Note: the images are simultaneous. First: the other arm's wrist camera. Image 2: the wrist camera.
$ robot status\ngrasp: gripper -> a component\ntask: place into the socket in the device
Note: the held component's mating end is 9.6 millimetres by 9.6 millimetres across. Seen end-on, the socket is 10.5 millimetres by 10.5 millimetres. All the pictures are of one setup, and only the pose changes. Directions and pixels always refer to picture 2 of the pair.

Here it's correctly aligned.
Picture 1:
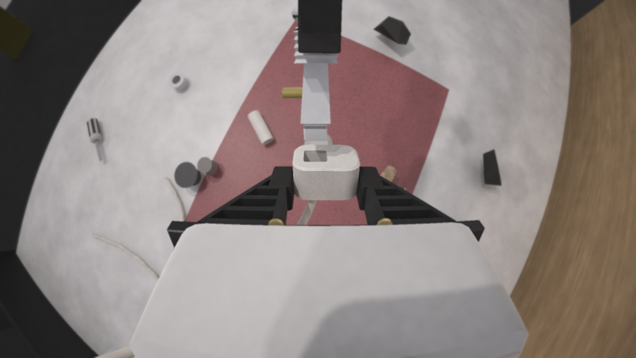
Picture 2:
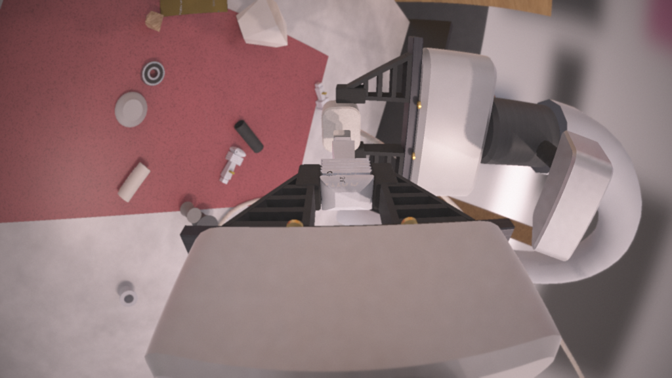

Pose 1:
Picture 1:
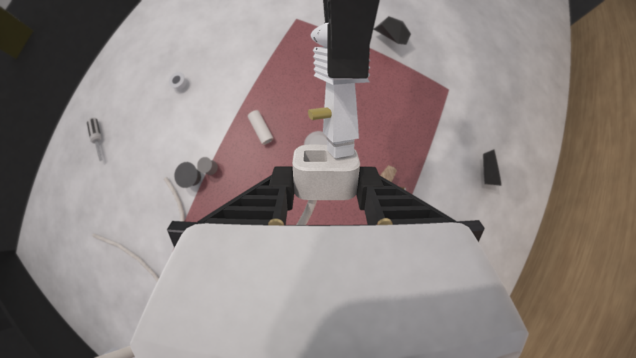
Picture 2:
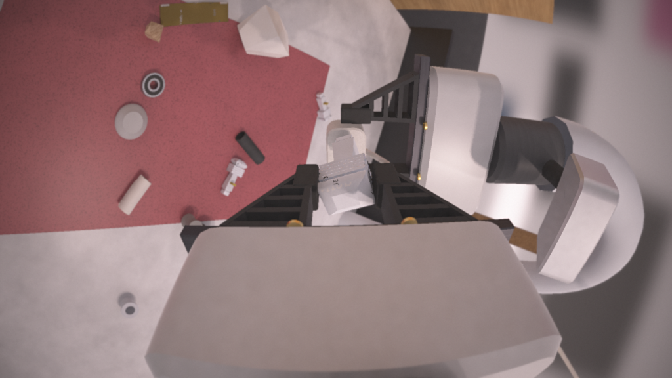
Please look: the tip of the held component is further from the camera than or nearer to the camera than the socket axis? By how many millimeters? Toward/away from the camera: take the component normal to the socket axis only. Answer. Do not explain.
Nearer, 11.2 mm

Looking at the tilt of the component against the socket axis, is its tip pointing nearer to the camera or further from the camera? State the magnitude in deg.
Nearer, 2 degrees

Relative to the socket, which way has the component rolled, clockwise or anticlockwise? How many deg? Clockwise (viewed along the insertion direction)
Anticlockwise, 18 degrees

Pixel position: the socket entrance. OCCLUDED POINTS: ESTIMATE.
(347, 159)

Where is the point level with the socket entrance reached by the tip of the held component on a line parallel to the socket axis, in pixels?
(346, 142)

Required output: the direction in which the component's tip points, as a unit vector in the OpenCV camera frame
[0.03, -0.56, 0.82]
